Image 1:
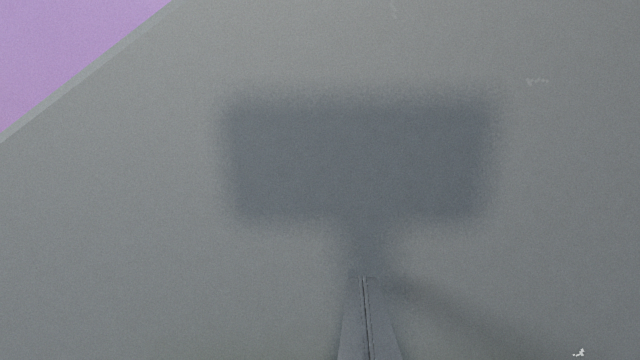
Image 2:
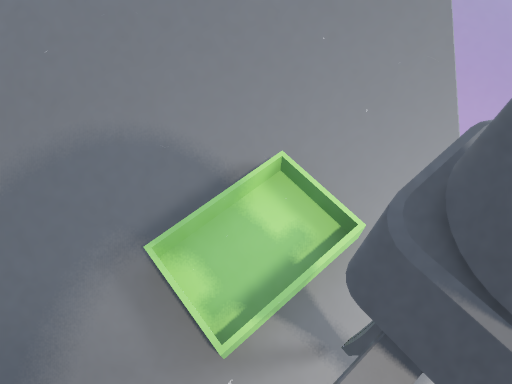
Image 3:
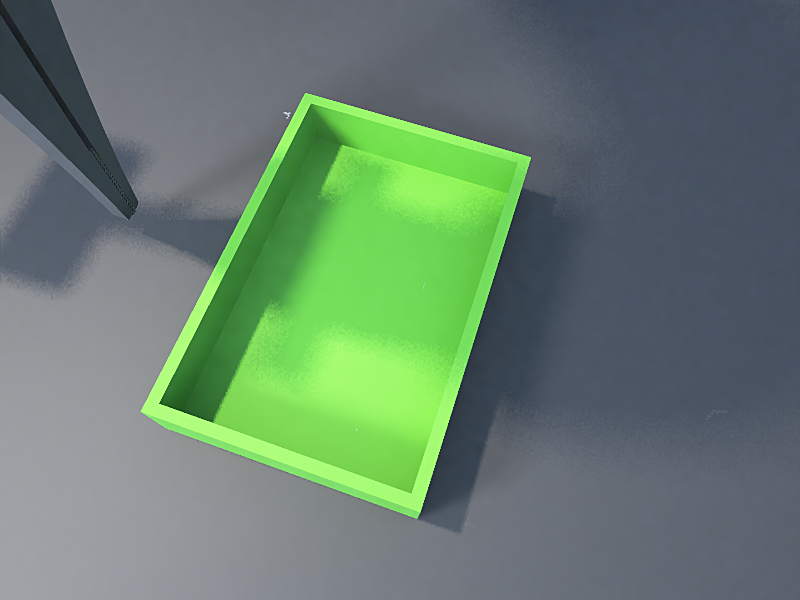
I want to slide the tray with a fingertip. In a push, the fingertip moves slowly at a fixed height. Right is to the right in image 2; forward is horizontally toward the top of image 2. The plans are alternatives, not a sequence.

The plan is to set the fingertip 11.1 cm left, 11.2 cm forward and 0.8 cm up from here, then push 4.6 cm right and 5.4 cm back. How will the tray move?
It slides, and turns counterclockwise by about 15° (seen from above).

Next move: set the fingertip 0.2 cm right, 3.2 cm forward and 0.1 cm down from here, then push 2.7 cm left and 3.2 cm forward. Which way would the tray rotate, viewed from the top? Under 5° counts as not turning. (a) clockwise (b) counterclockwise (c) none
b

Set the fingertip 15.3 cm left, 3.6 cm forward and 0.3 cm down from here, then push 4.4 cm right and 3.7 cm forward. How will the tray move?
It slides, and turns clockwise by about 10° (seen from above).

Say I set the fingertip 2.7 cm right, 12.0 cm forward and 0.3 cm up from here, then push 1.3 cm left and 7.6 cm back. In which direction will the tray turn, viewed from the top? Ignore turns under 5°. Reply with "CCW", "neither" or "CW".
CW

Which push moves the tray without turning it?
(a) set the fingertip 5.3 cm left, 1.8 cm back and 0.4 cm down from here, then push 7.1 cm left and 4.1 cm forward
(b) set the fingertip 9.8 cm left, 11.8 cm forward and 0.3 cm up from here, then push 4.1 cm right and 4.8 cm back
(b)

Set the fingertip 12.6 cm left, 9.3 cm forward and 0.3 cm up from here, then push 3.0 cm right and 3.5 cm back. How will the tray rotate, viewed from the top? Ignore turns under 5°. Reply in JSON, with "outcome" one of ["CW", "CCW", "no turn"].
{"outcome": "CCW"}

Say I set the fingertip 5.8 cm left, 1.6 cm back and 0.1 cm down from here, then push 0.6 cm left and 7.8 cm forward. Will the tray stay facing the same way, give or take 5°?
No

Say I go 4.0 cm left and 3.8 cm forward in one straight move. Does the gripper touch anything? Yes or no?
Yes

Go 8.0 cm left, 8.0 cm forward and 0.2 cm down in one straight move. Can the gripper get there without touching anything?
No.
